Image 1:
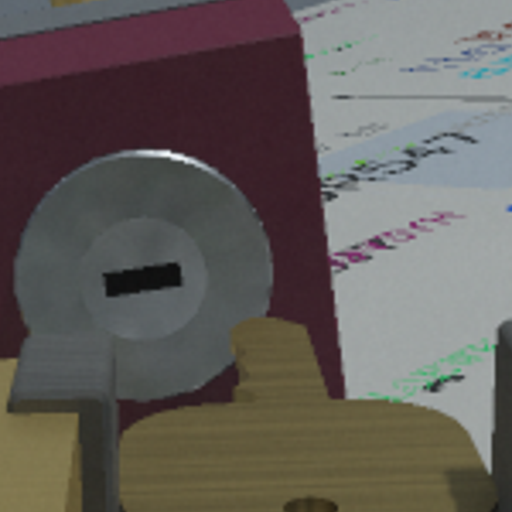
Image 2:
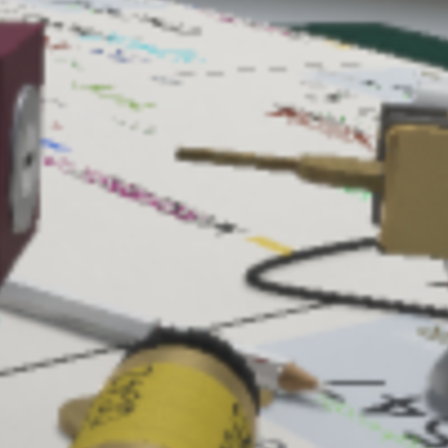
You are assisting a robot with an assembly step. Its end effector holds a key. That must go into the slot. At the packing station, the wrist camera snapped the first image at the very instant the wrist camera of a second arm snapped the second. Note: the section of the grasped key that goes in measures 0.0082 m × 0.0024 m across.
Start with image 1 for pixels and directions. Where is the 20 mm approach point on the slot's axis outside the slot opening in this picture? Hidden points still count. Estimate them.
(142, 330)
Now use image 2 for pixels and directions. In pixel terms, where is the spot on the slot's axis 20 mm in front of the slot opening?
(131, 166)
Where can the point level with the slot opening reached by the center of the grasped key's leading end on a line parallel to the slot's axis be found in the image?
(39, 144)
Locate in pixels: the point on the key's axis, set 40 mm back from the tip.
(375, 175)
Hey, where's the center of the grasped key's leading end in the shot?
(176, 153)
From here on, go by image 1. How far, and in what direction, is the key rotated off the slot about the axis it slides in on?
7 degrees clockwise
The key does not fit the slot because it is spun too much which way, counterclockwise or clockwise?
clockwise
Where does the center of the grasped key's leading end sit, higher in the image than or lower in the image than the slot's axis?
Higher
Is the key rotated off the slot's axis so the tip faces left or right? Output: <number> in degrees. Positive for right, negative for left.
-1
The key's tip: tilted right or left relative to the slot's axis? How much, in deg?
Left, 1°
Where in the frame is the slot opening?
(142, 279)
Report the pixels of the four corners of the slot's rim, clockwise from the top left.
(102, 273), (179, 261), (183, 285), (106, 297)
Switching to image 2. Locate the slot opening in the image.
(28, 159)
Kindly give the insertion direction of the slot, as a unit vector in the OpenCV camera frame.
[-1.00, -0.08, -0.03]
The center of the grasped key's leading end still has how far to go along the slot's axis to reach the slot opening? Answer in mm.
27.5 mm
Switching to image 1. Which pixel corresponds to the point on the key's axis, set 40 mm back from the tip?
(301, 494)
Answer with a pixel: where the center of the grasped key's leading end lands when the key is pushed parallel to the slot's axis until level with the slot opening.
(245, 258)
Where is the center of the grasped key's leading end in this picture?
(259, 329)
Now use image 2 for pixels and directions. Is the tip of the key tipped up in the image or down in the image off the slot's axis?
Up
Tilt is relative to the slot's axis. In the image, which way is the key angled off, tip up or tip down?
Tip up
